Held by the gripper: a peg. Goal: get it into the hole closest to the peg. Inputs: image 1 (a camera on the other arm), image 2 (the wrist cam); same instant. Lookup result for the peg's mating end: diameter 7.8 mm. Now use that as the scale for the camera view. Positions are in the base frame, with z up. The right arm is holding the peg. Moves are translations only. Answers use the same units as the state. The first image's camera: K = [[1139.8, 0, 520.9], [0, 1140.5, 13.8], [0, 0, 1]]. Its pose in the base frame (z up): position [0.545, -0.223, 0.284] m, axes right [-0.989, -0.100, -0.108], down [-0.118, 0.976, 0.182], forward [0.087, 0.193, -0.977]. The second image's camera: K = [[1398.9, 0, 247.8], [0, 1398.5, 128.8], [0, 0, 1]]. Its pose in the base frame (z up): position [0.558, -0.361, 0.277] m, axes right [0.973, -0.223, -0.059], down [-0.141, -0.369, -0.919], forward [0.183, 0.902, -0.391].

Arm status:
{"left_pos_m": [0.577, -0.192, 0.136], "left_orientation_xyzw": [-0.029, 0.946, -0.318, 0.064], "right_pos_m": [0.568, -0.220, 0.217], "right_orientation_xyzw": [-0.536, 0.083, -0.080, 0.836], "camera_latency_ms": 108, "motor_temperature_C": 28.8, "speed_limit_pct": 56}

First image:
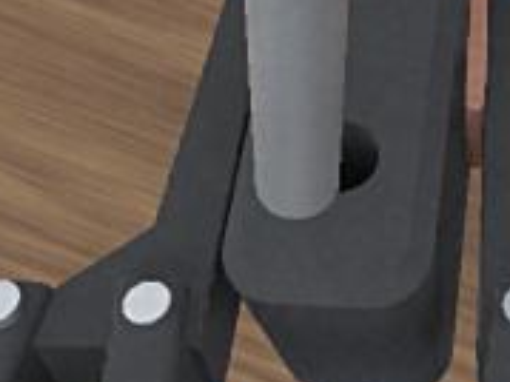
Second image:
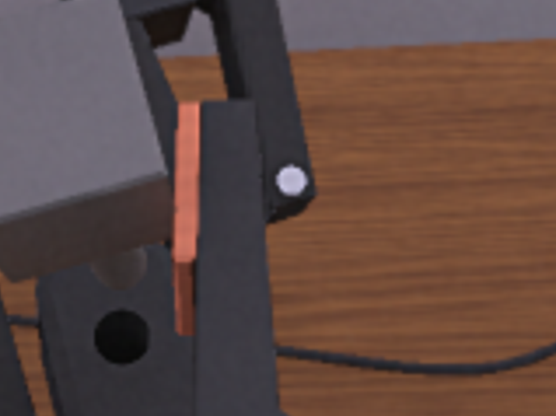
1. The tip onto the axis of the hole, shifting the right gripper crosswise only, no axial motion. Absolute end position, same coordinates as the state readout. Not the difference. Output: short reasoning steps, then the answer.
Now at [0.568, -0.220, 0.217]
Move by [-0.001, -0.006, -0.005]
x: 0.568 - 0.001 = 0.567
y: -0.220 - 0.006 = -0.226
z: 0.217 - 0.005 = 0.212
=> [0.567, -0.226, 0.212]
